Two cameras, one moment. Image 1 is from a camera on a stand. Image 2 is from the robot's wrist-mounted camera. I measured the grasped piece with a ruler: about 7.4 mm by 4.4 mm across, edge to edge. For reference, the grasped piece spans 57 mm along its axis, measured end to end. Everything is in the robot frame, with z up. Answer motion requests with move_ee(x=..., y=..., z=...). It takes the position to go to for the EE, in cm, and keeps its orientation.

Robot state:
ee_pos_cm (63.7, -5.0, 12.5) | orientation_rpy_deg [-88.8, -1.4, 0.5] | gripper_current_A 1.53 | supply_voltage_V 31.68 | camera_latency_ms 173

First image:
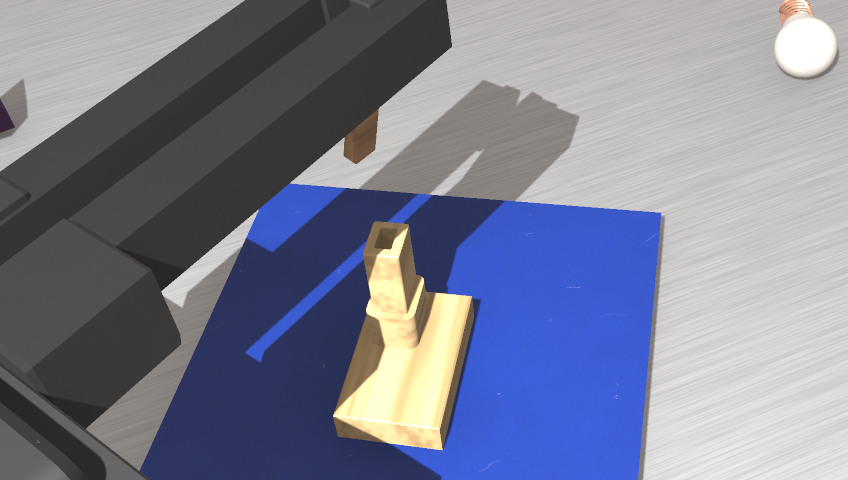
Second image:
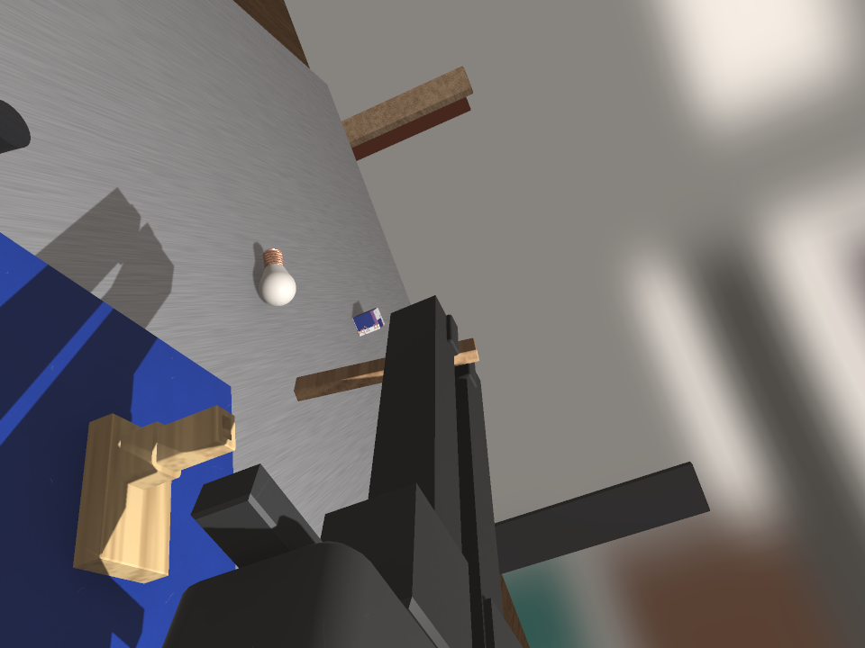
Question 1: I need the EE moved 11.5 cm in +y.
move_ee(x=63.7, y=6.5, z=12.5)
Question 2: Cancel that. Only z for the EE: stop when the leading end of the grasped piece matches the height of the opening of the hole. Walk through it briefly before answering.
Now at (63.7, -5.0, 12.5)
Move by (0.0, 0.0, -2.8)
x: 63.7 + 0.0 = 63.7
y: -5.0 + 0.0 = -5.0
z: 12.5 - 2.8 = 9.7
So: move_ee(x=63.7, y=-5.0, z=9.7)
